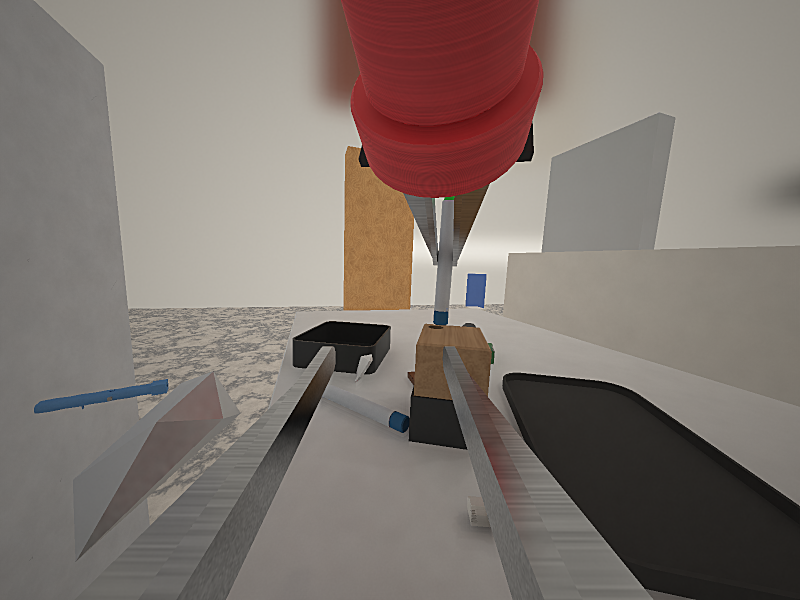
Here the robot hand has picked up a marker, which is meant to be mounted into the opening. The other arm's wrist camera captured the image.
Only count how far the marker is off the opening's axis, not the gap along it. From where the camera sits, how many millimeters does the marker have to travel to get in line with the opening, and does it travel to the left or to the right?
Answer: 4.0 mm, to the left
